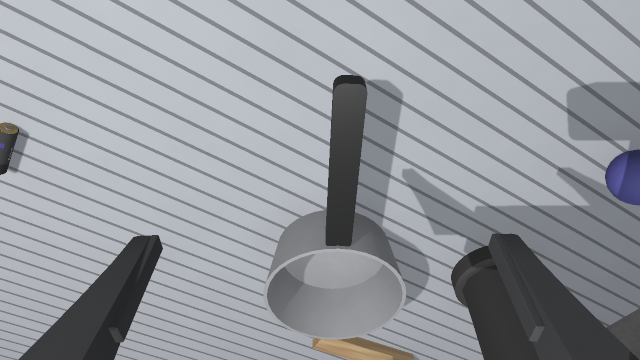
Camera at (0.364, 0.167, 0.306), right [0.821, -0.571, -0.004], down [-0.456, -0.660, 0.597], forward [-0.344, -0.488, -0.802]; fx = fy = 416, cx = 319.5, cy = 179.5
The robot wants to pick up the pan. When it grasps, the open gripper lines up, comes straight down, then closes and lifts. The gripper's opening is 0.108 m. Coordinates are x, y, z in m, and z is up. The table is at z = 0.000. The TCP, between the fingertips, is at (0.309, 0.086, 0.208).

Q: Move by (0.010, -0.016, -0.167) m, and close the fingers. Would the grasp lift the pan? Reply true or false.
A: false
